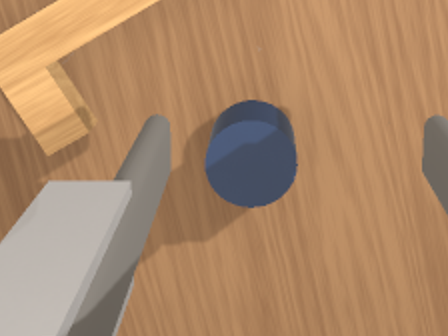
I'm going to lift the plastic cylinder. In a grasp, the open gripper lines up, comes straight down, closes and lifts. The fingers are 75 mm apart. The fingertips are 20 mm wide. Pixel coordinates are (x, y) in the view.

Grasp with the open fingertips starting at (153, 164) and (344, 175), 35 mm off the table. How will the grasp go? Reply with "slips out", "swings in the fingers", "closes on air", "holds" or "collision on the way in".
closes on air
